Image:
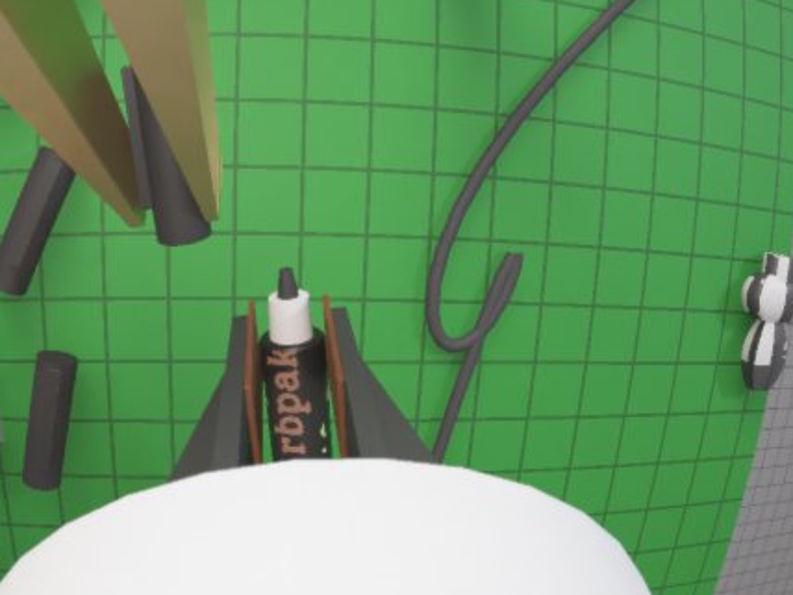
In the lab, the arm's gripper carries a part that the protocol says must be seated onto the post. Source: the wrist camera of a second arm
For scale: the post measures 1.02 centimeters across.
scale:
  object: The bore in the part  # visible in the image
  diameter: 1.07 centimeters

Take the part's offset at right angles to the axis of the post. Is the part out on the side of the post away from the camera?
Yes
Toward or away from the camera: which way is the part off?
Away from the camera
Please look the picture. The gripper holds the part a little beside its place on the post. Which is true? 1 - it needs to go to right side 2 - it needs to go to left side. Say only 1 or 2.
1
